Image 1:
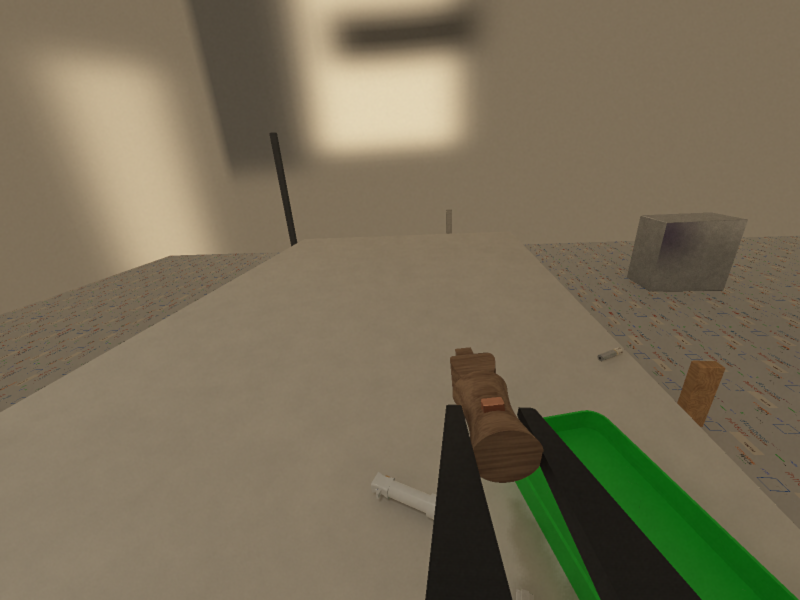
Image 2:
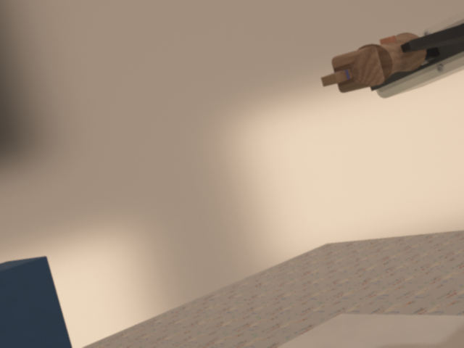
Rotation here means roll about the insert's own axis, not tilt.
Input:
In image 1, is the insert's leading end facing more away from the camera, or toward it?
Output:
Away

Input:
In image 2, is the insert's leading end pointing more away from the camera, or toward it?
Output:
Toward
